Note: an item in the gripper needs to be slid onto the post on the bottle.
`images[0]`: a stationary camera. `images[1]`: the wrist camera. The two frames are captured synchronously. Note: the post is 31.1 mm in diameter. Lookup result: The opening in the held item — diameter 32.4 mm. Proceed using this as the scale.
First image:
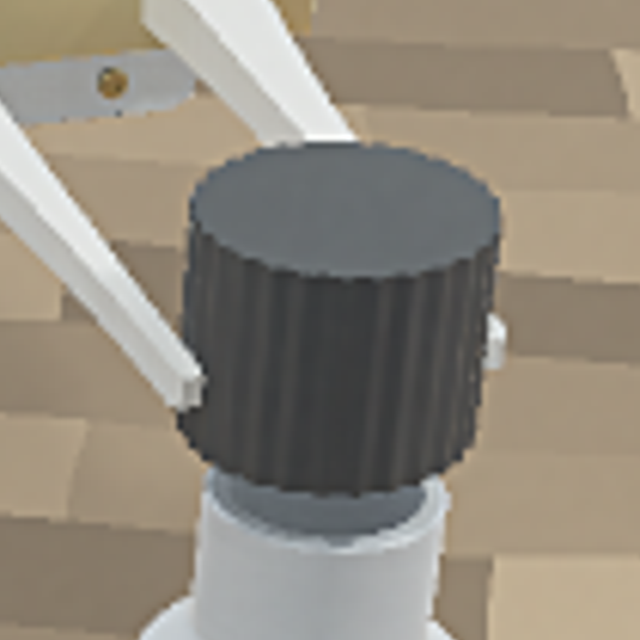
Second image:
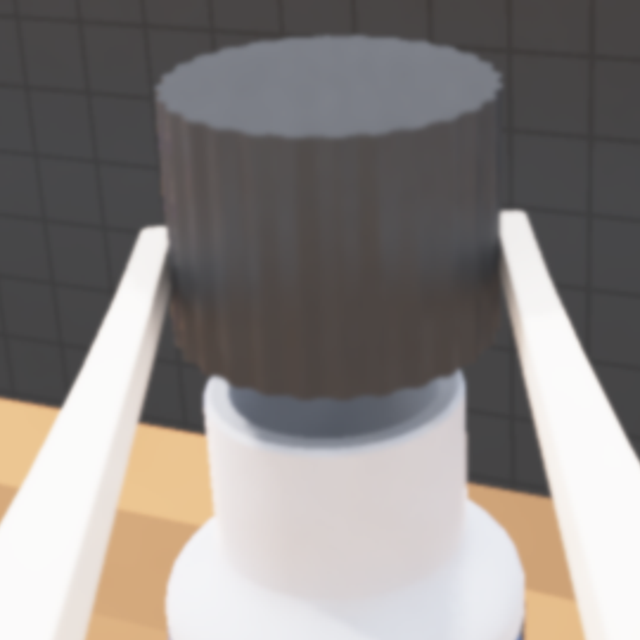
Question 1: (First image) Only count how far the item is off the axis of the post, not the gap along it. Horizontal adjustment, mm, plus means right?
1 mm

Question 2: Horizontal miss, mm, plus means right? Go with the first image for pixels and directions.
-1 mm

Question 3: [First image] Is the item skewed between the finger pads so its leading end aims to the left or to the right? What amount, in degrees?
Right, 1°

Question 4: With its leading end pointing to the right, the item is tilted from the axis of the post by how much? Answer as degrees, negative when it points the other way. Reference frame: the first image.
1

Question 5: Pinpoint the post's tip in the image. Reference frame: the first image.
(325, 486)

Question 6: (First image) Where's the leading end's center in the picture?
(324, 421)

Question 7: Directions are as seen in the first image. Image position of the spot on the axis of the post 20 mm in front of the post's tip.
(343, 344)

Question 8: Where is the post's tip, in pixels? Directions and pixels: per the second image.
(334, 383)

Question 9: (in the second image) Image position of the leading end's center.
(337, 320)

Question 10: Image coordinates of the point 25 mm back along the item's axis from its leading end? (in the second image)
(330, 116)

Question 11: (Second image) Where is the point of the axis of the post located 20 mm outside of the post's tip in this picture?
(325, 229)

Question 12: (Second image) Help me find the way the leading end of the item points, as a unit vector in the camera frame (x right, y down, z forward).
[0.02, 0.93, 0.36]

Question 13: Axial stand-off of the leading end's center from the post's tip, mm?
9 mm

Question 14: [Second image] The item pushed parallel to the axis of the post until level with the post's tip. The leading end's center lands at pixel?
(340, 387)

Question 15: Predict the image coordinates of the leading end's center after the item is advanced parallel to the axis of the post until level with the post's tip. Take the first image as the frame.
(316, 483)

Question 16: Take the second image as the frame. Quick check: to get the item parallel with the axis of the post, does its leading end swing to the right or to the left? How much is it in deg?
Right, 1°
